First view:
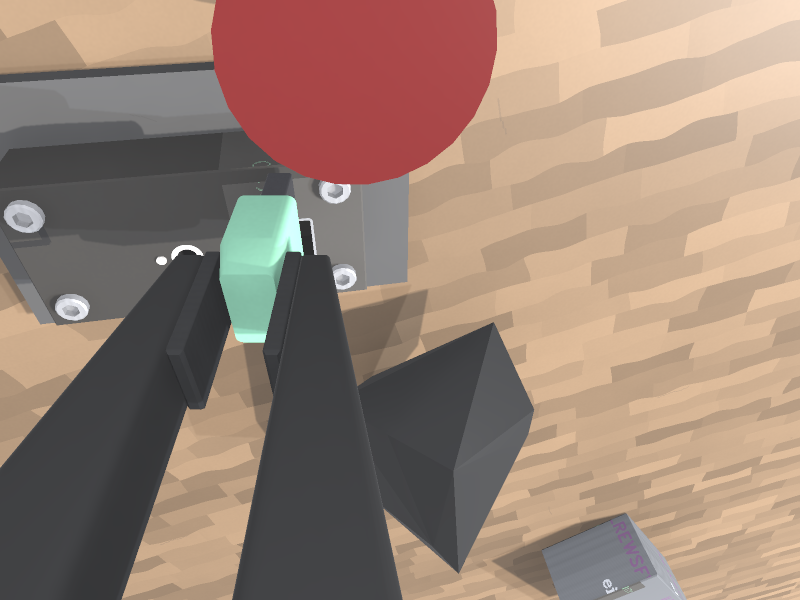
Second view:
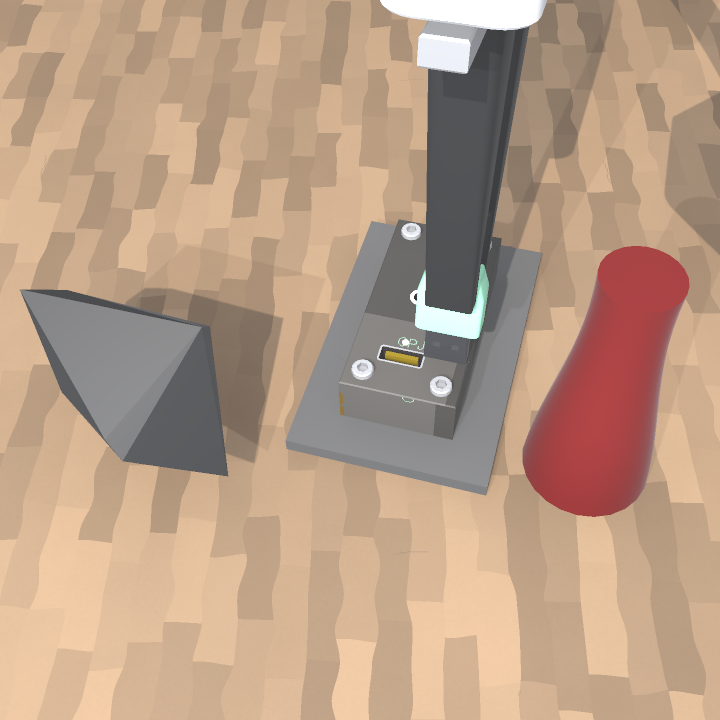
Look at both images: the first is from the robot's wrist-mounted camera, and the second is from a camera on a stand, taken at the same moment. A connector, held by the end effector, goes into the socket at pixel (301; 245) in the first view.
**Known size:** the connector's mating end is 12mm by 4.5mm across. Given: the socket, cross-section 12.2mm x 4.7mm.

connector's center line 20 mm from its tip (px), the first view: (266, 265)
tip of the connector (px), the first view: (284, 200)
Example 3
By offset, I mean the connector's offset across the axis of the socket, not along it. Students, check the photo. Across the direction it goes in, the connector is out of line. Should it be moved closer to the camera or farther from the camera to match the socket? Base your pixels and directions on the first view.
Farther
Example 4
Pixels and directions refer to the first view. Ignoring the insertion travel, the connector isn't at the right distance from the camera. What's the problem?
It's too close to the camera.
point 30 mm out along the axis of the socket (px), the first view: (310, 347)
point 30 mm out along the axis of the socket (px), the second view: (403, 285)
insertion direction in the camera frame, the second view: [0.01, 0.61, 0.79]
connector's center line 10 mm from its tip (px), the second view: (448, 329)
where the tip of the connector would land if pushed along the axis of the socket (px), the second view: (445, 359)
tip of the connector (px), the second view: (445, 355)
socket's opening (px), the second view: (401, 356)
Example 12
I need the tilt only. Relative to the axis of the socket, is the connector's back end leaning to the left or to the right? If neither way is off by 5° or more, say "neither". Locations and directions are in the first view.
left
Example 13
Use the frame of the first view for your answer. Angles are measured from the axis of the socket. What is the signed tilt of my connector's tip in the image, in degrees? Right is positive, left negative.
10°
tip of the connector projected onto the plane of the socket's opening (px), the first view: (283, 195)
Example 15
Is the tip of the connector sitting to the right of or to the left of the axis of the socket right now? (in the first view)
left
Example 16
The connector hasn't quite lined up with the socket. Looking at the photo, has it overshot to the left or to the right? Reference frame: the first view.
It has overshot to the left.
